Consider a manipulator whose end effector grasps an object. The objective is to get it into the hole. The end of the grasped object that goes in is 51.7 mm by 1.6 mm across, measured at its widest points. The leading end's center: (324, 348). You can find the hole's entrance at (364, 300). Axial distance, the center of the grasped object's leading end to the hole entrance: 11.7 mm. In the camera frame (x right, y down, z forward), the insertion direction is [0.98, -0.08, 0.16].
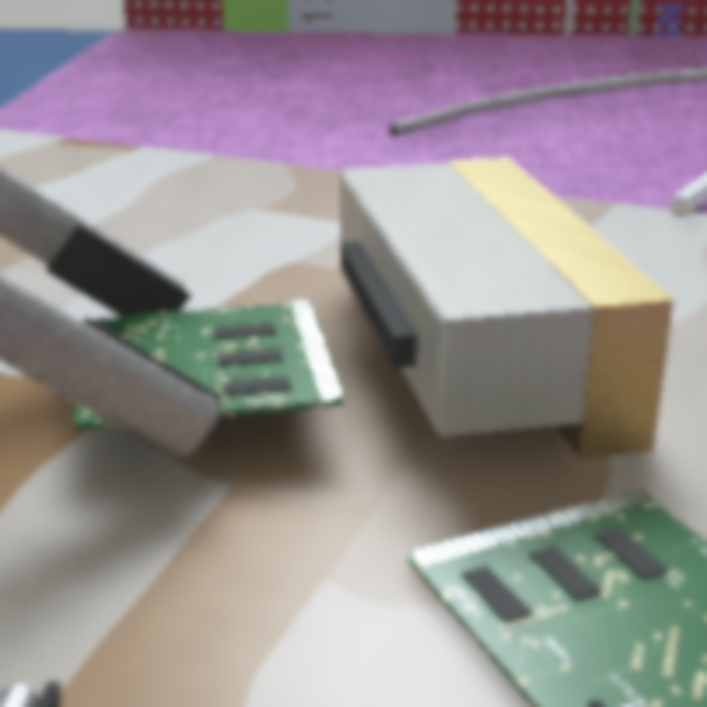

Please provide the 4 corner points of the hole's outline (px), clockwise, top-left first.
(342, 257), (391, 342), (390, 350), (342, 264)

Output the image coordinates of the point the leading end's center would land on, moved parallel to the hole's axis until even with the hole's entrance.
(374, 344)

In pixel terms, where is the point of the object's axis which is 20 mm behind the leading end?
(235, 356)

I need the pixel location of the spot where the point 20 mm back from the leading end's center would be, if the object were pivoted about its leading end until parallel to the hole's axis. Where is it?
(236, 356)

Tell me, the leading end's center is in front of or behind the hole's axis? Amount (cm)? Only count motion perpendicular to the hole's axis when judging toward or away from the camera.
Unclear from this view: somewhere between 2.00 cm in front and 0.30 cm in front. I'd look again from closer, or from another side.

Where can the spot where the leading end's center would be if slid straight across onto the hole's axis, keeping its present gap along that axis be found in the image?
(315, 304)

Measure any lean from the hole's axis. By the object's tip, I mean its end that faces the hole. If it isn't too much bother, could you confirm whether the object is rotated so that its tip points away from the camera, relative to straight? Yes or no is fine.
No

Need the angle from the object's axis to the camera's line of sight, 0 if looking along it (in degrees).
83

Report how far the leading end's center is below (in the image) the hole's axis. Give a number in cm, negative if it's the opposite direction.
1.03

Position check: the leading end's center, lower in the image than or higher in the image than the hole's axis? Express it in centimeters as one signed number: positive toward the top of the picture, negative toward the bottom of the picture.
-1.03
